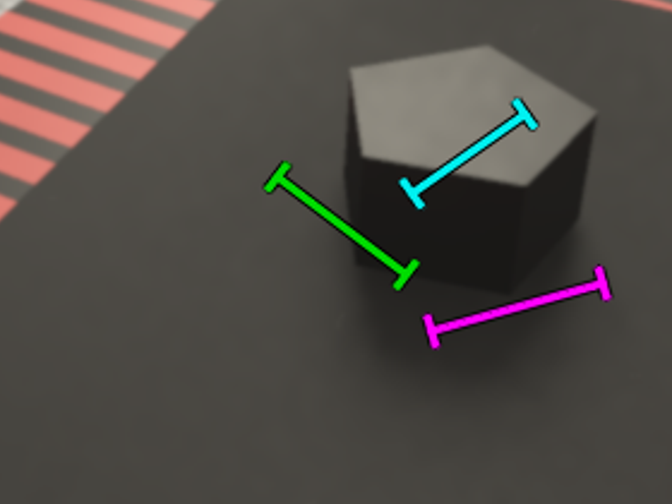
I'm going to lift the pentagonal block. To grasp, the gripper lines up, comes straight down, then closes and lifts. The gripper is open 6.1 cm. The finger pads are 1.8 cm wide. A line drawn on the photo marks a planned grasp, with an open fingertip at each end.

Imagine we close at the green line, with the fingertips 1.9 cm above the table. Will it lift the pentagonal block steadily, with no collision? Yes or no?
No
